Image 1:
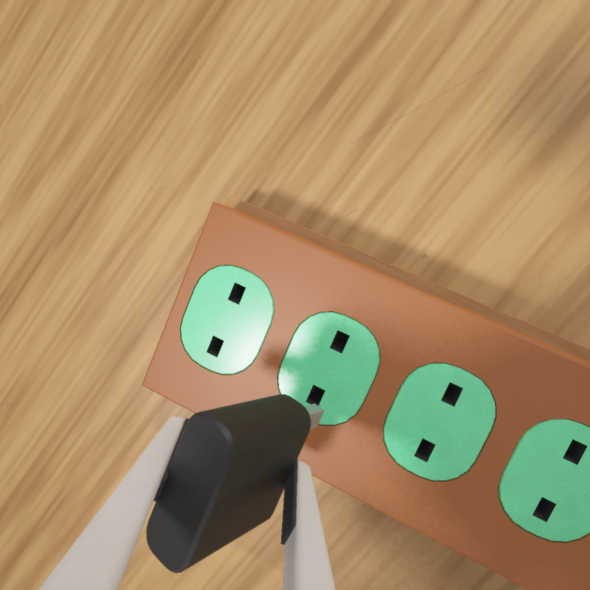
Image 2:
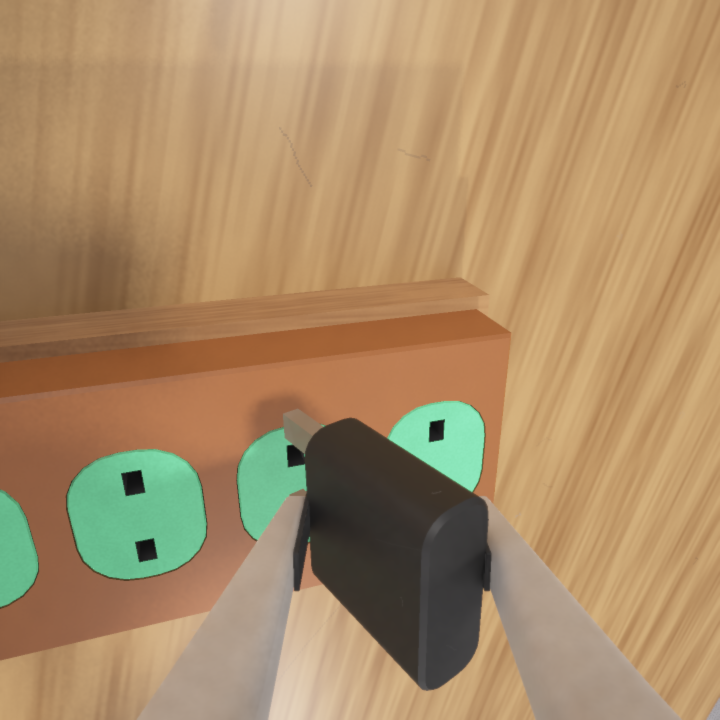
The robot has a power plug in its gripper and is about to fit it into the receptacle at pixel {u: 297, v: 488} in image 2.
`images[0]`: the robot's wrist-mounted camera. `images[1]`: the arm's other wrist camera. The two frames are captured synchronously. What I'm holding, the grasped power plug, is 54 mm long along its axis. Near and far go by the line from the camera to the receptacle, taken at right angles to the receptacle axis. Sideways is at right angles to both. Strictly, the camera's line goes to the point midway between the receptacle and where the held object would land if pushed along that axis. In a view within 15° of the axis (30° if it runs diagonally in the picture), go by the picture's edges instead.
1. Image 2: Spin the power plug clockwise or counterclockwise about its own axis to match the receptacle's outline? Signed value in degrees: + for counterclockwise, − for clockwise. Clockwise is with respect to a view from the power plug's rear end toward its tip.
0.0

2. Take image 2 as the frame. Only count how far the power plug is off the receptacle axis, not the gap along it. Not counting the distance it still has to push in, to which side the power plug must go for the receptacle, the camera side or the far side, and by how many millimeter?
To the far side, 21.6 mm.

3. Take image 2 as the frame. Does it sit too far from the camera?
No.

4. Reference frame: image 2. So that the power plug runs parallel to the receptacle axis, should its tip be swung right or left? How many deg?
Right, 19.8 degrees
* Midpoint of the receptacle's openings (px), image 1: (327,369)
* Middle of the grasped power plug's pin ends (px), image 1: (303,444)
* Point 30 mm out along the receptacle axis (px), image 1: (312,390)
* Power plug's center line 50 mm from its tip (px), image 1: (196,488)
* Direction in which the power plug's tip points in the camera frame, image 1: [0.52, 0.07, 0.85]
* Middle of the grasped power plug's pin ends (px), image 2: (293,463)
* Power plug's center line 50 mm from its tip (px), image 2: (440,587)
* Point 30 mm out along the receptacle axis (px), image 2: (322,562)
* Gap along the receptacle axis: 18.5 mm
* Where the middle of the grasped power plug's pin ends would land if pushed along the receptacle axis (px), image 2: (279,424)
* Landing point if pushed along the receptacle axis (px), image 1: (313,425)

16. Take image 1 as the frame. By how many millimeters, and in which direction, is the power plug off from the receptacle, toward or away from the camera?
20.6 mm away from the camera
